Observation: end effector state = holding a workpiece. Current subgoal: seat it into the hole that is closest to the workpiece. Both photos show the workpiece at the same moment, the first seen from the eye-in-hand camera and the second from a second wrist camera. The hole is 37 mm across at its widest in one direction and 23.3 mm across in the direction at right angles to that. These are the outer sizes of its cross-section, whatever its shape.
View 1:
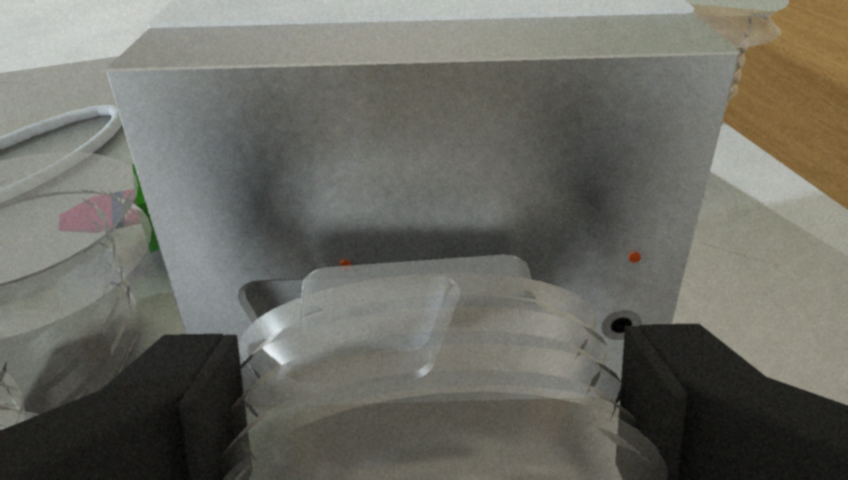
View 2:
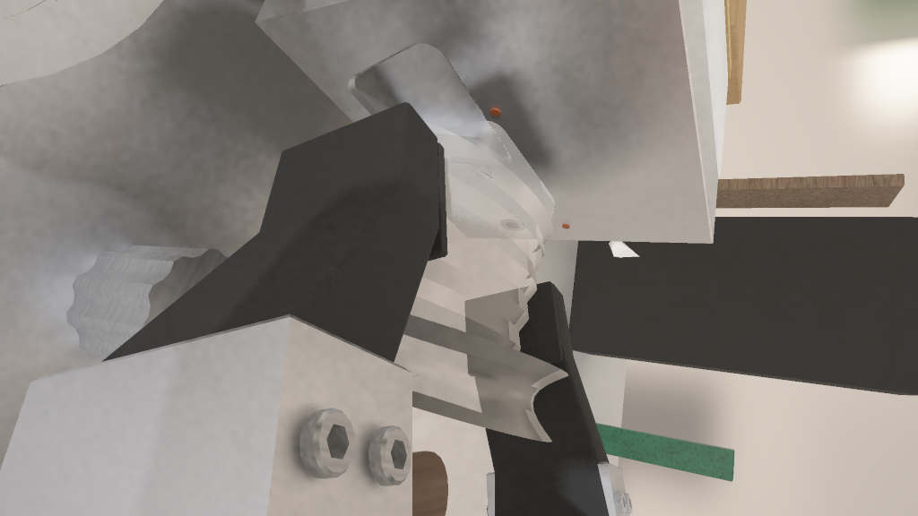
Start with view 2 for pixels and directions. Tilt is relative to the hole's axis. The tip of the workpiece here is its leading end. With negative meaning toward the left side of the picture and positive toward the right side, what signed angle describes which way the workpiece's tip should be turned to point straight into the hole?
-3°
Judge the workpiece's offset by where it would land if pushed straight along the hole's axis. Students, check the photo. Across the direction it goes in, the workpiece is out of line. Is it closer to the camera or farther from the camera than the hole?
Farther
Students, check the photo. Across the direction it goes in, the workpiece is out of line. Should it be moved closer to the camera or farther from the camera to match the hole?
Closer
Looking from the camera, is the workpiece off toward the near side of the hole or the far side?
Far side
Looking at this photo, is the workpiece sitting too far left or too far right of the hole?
It's sitting too far right.
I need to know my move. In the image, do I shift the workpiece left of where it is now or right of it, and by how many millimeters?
Left of it, 14.2 mm
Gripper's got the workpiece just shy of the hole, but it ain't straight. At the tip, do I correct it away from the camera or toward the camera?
Away
